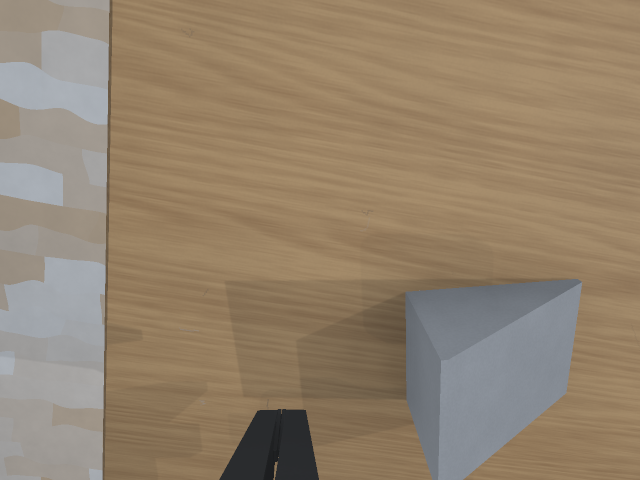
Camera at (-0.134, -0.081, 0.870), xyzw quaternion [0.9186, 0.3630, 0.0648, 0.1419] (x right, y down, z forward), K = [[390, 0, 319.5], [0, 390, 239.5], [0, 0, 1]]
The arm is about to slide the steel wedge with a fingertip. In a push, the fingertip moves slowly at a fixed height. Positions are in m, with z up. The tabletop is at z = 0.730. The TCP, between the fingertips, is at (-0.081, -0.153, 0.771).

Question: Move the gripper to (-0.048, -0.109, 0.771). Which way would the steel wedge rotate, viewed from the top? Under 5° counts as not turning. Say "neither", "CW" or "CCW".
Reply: CW

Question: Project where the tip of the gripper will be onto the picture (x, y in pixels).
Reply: (457, 386)

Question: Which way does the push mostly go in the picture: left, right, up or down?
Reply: right
